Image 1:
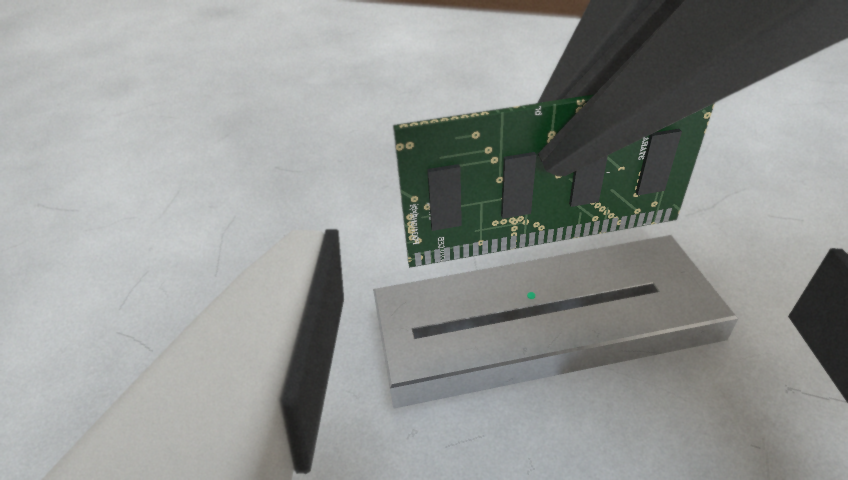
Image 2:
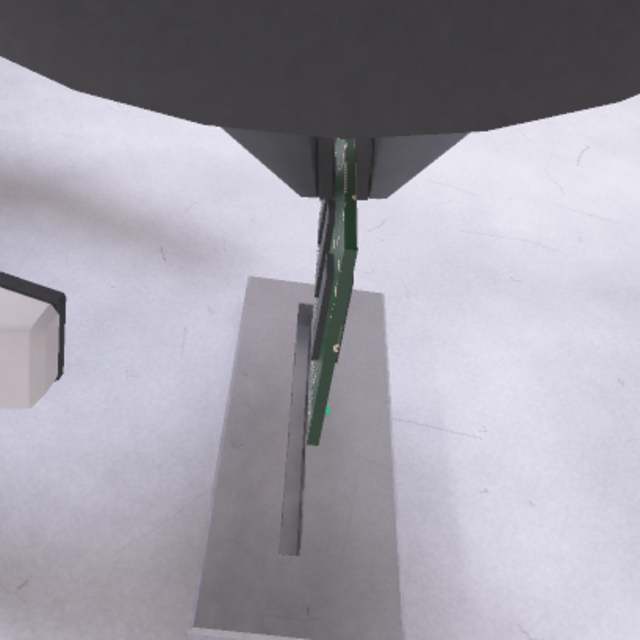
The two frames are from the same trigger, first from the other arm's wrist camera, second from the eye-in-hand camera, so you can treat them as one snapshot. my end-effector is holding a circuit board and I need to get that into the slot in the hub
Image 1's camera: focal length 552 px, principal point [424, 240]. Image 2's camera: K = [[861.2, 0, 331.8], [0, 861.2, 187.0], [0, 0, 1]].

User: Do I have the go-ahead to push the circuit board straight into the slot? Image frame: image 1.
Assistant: Yes. It's lined up and straight, so push it straight in.
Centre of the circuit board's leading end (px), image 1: [545, 241]
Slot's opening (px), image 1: [537, 309]
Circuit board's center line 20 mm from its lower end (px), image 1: [554, 162]
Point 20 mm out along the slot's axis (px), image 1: [544, 248]
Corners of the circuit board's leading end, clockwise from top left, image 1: [412, 262], [668, 216], [672, 221], [413, 267]
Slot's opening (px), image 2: [299, 407]
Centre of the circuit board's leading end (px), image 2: [318, 311]
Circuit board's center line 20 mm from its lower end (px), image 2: [337, 209]
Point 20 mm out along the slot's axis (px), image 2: [315, 319]
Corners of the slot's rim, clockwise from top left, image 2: [299, 302], [313, 304], [299, 555], [280, 552]
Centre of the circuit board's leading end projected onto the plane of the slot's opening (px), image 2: [301, 407]
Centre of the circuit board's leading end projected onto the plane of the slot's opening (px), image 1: [537, 308]
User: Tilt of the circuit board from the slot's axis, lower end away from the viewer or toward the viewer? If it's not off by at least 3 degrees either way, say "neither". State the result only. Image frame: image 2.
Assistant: neither
